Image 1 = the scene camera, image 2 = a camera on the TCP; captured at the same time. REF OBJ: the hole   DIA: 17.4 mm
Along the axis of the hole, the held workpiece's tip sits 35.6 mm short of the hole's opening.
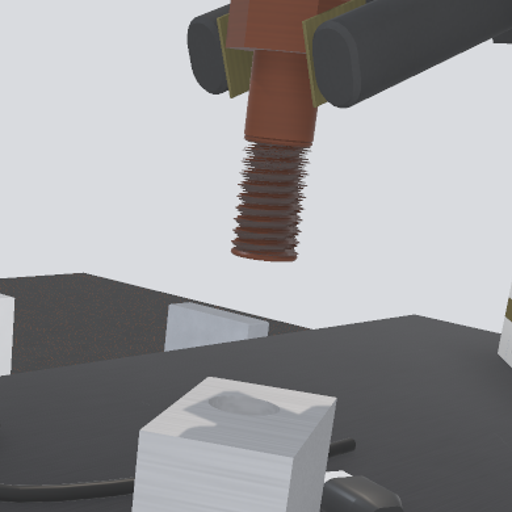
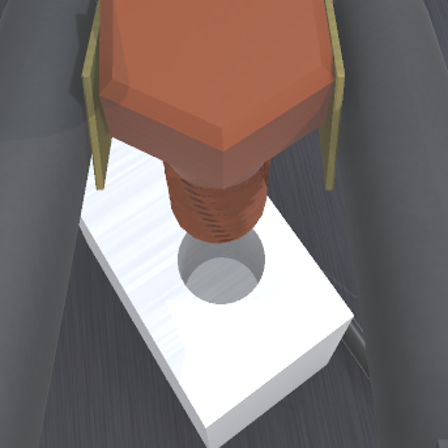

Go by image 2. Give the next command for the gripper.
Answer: It's lined up and straight, so slide it straight in.
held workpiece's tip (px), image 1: (263, 256)
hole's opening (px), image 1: (244, 405)
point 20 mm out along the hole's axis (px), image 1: (254, 323)
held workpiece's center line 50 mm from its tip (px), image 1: (292, 23)
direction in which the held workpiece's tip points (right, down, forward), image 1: [-0.10, 0.94, 0.33]
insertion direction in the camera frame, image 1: [-0.10, 0.94, 0.34]
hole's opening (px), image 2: (221, 258)
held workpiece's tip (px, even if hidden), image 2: (217, 197)
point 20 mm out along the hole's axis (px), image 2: (220, 227)
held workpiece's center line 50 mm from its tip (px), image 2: (214, 49)
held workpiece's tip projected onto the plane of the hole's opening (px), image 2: (219, 258)
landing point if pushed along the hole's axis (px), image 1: (244, 405)
